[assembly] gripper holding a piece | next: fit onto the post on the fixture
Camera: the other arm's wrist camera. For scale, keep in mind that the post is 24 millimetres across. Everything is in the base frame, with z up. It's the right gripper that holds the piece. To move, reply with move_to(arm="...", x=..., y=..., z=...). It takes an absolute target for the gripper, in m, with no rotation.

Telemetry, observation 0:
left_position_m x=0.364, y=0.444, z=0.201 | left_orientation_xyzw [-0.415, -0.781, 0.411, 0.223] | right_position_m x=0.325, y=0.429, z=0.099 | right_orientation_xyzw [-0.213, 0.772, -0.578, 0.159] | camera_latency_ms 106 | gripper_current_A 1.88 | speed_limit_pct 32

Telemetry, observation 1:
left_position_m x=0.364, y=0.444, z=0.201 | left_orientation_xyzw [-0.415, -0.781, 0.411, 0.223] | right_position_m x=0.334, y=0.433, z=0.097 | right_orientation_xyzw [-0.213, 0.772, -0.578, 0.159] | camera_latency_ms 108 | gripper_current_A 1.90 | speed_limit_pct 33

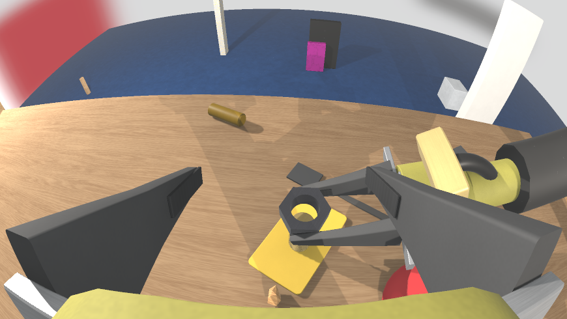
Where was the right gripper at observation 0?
x=0.325, y=0.429, z=0.099

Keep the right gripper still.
move_to(arm="right", x=0.334, y=0.433, z=0.097)
